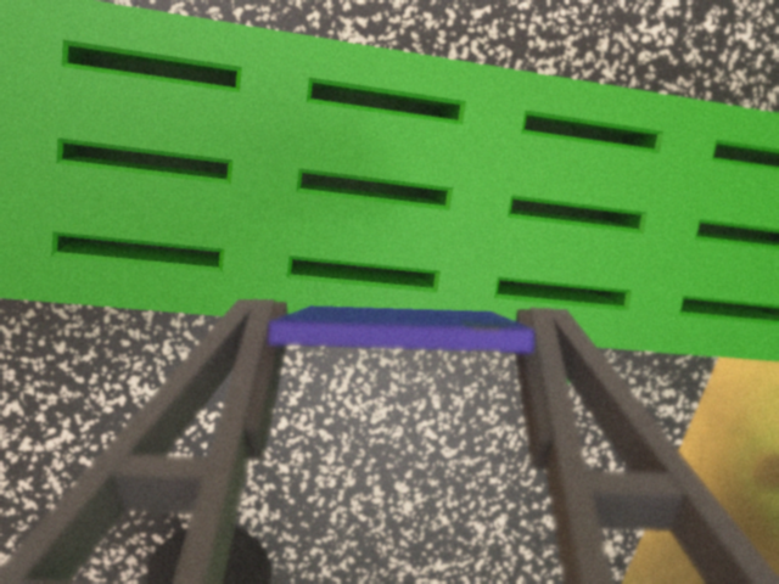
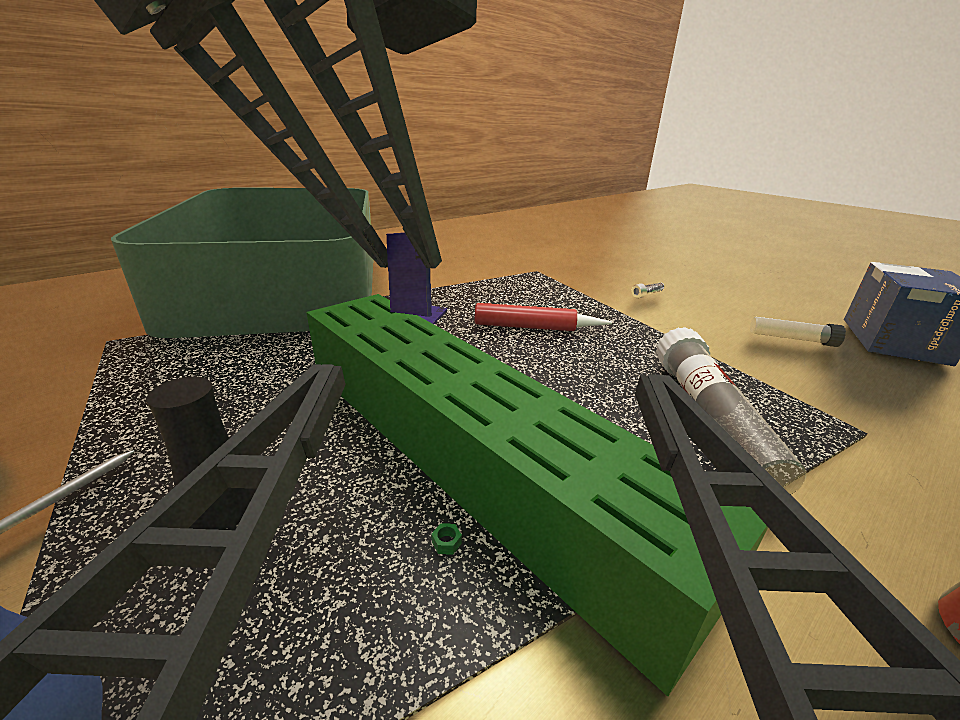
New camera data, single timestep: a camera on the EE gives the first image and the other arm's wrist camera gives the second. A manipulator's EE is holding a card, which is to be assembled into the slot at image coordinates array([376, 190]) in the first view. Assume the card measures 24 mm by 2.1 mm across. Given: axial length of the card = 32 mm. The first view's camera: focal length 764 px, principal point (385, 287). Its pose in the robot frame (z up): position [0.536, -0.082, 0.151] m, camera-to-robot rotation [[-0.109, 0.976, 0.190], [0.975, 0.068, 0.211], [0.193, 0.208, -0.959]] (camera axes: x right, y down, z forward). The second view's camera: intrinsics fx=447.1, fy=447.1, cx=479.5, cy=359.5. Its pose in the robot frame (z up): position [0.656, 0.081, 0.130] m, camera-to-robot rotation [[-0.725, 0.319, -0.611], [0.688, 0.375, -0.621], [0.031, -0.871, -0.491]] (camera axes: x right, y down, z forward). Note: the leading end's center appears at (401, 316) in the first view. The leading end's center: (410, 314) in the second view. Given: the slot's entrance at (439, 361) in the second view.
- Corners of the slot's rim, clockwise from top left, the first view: (302, 172), (448, 191), (446, 206), (300, 188)
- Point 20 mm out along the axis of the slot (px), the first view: (402, 202)
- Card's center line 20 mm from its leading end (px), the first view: (400, 327)
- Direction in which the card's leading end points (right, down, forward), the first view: [0.02, -0.02, 1.00]
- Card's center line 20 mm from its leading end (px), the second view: (408, 263)
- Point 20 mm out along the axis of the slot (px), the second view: (438, 321)
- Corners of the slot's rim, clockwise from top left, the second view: (421, 352), (425, 350), (458, 371), (453, 373)
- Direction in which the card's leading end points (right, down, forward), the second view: [0.01, 0.97, 0.23]
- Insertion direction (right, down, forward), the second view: [-0.03, 0.87, 0.49]
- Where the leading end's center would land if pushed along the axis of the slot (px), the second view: (413, 371)
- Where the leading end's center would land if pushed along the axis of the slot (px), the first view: (366, 275)
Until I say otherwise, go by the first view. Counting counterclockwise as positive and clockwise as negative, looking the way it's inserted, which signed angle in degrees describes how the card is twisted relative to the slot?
5°
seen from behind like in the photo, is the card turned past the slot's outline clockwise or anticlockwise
anticlockwise
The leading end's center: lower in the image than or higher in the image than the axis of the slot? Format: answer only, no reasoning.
Lower
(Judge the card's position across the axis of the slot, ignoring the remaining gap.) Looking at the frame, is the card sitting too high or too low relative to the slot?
Too low
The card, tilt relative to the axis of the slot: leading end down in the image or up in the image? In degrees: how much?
11° down
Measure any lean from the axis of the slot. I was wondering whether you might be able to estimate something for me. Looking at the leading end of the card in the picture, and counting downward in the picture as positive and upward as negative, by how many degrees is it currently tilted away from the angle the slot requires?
+11°
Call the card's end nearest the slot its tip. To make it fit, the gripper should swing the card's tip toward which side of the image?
Left
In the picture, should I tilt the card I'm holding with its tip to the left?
Yes
